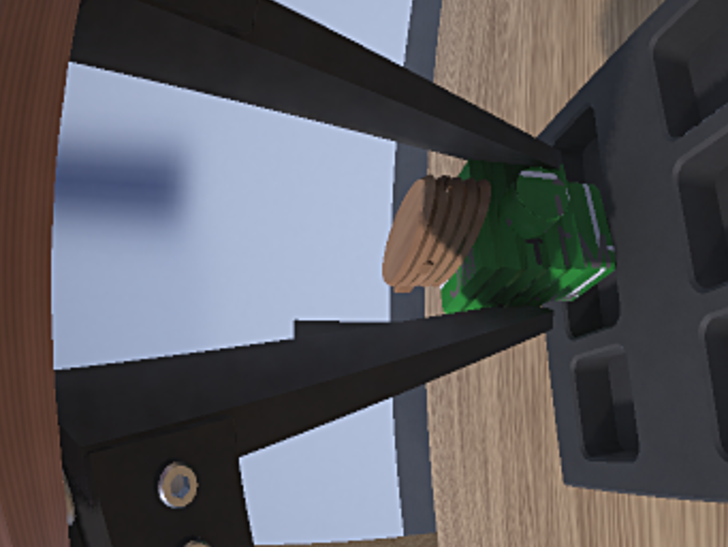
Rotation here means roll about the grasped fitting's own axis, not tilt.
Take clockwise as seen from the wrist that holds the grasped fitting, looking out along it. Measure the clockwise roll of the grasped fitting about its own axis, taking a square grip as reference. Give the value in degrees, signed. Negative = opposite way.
-27

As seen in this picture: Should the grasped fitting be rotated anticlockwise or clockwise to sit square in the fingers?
clockwise

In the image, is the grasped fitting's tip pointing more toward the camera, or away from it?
away
